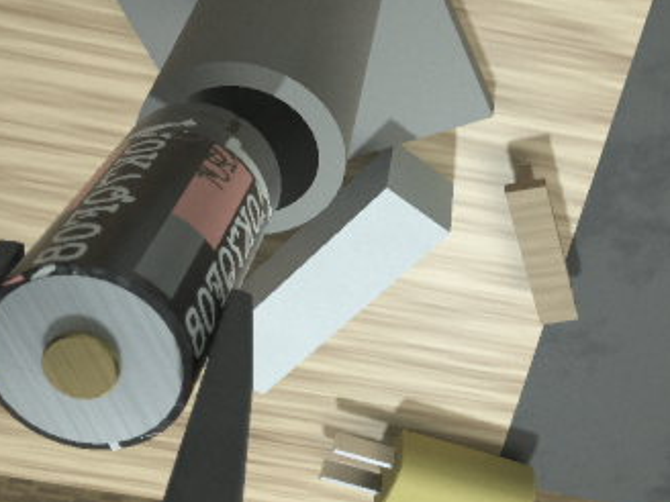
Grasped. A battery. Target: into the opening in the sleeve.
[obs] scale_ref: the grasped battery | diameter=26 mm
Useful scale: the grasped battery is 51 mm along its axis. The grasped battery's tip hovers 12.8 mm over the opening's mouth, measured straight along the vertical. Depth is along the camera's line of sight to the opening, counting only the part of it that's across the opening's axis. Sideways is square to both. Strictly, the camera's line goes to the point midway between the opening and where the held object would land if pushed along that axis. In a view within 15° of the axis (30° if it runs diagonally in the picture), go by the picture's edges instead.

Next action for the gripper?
Swing the battery's rear end 5° right and 9° away from the camera, pivoting on its tip. Move the battery 5 mm right and 3 mm away from the camera. Then push it straight in.
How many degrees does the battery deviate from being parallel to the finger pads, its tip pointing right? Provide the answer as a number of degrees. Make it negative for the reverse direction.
4
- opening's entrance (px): (240, 152)
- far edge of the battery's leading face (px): (175, 241)
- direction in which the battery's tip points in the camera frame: [0.04, -0.36, 0.93]
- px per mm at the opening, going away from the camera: 4.7
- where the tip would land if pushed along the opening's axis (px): (218, 132)
